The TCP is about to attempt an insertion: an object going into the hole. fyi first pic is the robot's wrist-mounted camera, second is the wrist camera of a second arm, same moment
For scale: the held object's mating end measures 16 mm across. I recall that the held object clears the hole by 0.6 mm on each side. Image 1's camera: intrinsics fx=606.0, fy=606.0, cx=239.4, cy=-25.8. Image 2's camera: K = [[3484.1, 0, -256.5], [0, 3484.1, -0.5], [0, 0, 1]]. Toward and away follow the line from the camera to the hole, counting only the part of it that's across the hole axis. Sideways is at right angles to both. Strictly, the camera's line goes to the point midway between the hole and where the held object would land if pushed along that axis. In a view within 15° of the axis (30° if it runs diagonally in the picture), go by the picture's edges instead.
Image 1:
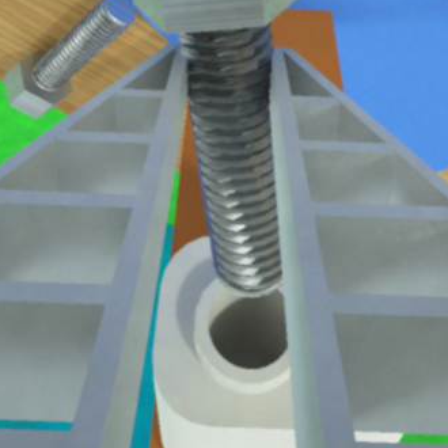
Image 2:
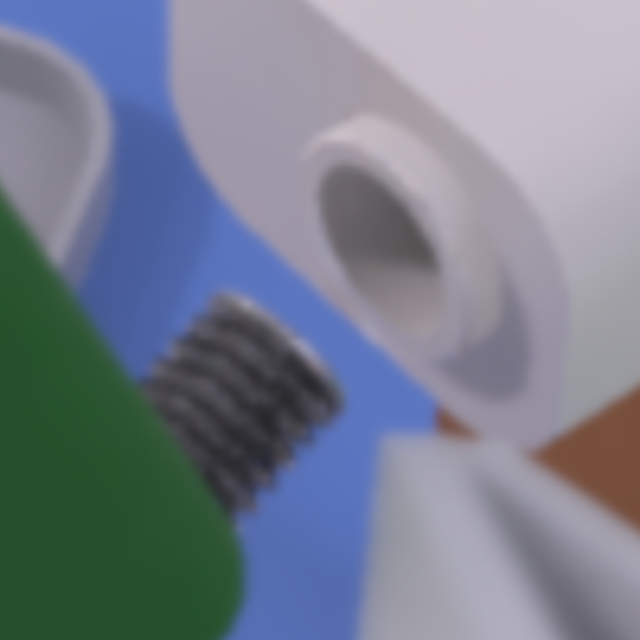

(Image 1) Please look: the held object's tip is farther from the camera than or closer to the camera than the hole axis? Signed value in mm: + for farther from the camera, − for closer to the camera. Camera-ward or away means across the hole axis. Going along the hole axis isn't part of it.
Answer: 5.8

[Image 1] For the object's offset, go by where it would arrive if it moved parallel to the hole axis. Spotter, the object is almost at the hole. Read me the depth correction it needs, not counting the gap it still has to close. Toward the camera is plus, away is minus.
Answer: +5.8 mm
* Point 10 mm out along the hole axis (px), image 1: [253, 298]
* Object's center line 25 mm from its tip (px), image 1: [241, 160]
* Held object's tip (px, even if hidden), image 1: [254, 265]
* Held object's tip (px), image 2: [282, 348]
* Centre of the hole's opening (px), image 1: [250, 321]
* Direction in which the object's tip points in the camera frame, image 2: [0.68, -0.70, 0.22]
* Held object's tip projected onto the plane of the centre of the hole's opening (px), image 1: [251, 290]

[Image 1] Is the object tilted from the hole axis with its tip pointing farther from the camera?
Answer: No

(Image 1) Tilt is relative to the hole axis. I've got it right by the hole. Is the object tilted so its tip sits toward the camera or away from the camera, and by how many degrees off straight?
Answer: Tip toward the camera, 16°
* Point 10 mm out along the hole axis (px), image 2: [293, 301]
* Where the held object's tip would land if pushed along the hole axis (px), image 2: [377, 291]
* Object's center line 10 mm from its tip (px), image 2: [209, 430]
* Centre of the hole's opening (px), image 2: [381, 249]

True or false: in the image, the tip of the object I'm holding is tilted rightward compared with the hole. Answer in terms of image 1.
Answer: True

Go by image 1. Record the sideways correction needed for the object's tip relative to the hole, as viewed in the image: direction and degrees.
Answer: Left, 10°
